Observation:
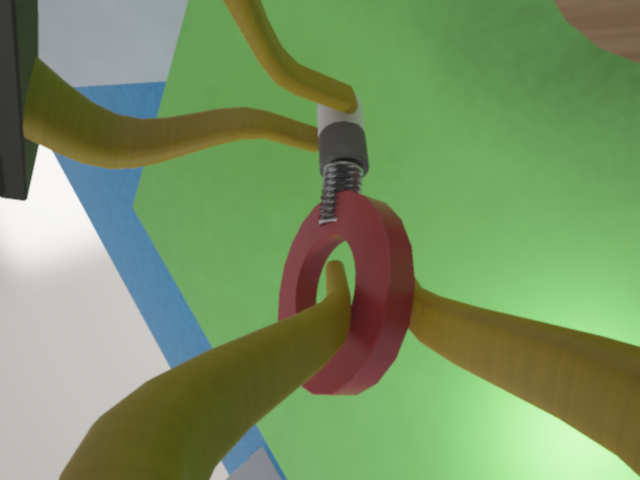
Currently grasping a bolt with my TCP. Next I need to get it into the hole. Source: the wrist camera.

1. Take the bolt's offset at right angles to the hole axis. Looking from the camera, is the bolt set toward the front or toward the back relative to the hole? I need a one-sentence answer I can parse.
It is set toward the front.
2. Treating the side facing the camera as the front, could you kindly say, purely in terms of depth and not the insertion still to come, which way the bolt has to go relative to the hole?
Toward the back
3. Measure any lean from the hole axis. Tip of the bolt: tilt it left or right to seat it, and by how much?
Left by 9°
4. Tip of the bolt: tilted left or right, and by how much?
Right by 9°
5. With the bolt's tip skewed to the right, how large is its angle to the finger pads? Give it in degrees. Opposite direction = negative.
7
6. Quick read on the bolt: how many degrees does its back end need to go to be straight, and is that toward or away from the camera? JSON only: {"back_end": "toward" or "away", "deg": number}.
{"back_end": "toward", "deg": 13}
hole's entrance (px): (344, 170)
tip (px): (343, 169)
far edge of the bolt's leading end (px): (344, 178)
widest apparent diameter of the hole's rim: 40 px
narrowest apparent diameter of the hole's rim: 25 px
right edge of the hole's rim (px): (364, 168)
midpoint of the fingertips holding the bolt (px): (364, 273)
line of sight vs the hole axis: 51°
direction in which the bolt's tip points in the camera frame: [0.09, -0.96, 0.27]
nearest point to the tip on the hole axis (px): (345, 185)
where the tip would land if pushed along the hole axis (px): (342, 154)
